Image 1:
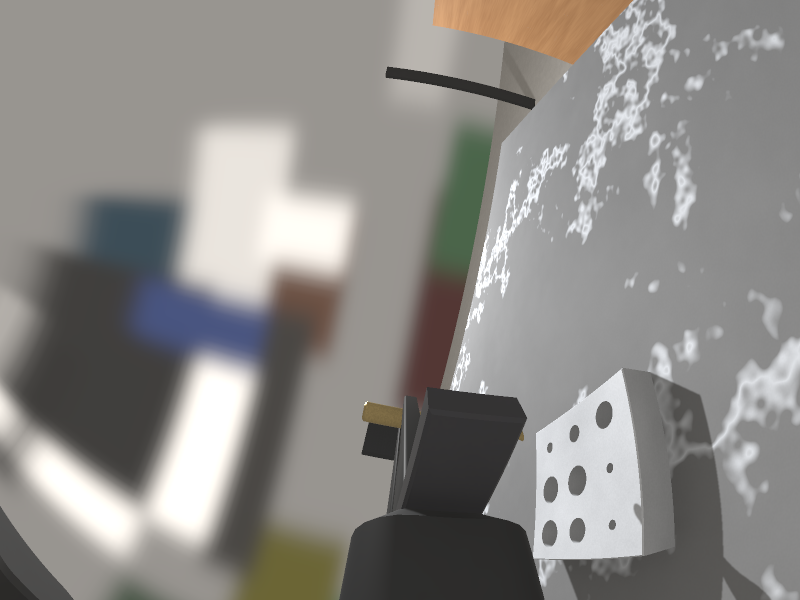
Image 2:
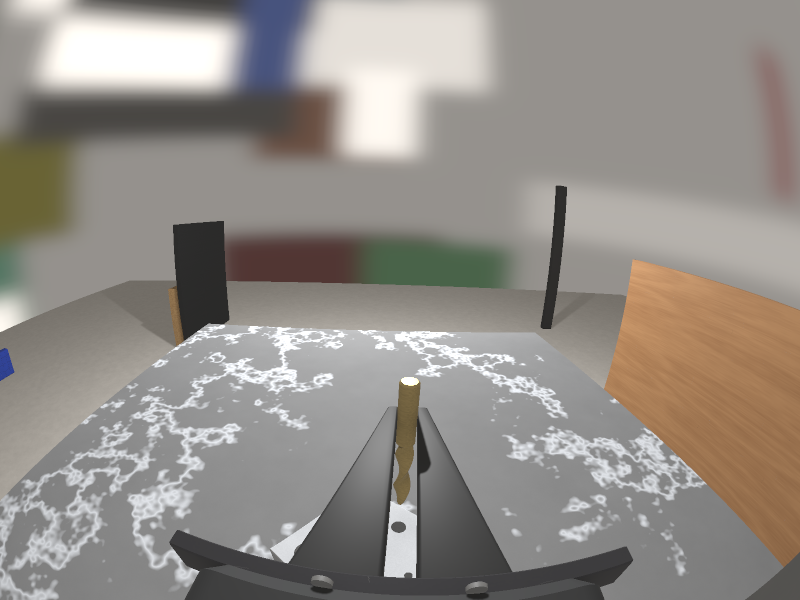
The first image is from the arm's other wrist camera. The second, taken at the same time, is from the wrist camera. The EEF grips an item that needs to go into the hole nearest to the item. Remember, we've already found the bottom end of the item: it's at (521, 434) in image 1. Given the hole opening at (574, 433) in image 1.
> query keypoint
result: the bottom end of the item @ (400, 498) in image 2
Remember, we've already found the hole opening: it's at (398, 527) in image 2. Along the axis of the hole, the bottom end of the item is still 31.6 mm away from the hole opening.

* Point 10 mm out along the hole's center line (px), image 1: (558, 432)
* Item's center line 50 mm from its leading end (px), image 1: (414, 420)
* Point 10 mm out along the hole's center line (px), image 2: (399, 517)
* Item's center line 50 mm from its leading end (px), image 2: (406, 425)
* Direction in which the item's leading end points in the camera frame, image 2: [-0.04, 0.96, 0.26]
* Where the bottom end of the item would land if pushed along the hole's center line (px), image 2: (397, 531)
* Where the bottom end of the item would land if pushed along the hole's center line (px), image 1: (576, 438)
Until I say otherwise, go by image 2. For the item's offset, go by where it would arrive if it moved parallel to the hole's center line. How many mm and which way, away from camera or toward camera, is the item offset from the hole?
3.5 mm toward the camera.
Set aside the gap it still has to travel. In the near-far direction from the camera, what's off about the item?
It's too near the camera.
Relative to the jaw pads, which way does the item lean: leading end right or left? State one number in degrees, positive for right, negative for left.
-2
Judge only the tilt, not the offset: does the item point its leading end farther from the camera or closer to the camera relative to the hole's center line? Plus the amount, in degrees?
0°
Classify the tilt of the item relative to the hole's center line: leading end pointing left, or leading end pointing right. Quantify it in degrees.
0°
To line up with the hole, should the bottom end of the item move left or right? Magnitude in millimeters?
Right, 0.4 mm
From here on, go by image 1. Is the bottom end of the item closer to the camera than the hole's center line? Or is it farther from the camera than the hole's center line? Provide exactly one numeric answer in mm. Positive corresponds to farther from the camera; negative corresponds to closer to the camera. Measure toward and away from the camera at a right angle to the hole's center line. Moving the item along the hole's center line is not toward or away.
-2.6
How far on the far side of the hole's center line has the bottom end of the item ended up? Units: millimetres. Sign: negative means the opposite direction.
-2.6
